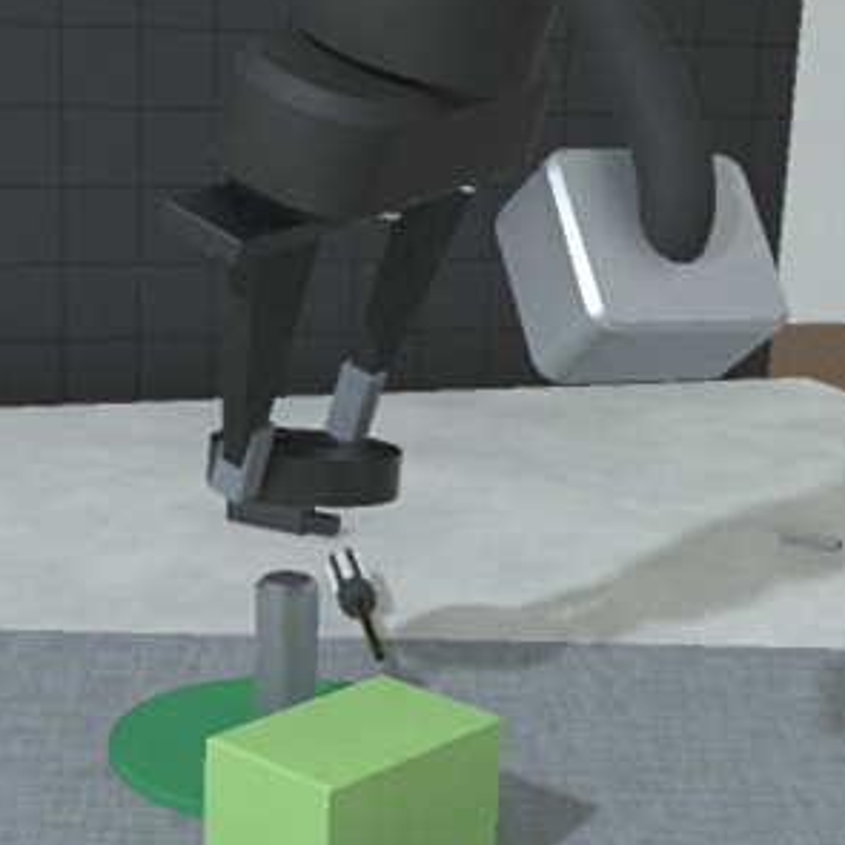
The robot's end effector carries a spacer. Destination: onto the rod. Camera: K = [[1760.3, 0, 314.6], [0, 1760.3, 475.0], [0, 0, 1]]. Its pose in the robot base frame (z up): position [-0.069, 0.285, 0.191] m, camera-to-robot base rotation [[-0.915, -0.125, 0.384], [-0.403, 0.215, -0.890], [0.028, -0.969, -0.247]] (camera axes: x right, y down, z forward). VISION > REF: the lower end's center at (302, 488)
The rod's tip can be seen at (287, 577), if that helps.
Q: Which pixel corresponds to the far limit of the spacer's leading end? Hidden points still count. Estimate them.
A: (302, 471)
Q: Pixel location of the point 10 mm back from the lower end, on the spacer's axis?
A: (305, 450)
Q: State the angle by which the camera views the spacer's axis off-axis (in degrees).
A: 80 degrees
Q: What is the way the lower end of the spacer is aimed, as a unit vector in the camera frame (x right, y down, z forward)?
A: [-0.08, 0.98, 0.17]
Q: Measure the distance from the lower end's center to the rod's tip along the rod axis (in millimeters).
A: 24.3 mm
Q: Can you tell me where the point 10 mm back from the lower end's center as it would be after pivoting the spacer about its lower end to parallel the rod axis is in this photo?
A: (303, 451)
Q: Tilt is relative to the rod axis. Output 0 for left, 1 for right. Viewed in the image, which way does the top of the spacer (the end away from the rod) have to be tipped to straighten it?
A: 0
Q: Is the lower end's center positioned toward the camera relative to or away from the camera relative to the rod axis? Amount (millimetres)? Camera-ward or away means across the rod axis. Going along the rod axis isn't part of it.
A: Unclear from this view: somewhere between 1.0 mm toward and 9.0 mm away. A closer look or another angle would help.
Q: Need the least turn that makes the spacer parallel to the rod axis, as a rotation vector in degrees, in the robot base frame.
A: [-5, 1, 0]
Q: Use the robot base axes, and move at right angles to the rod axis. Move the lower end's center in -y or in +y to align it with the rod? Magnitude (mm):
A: +y, 2.5 mm
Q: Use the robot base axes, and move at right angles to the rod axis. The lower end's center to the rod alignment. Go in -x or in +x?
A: +x
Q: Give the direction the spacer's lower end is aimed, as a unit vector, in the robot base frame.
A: [0.02, 0.09, -1.00]
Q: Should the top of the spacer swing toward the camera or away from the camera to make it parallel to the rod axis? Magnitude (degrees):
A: Toward, 4 degrees
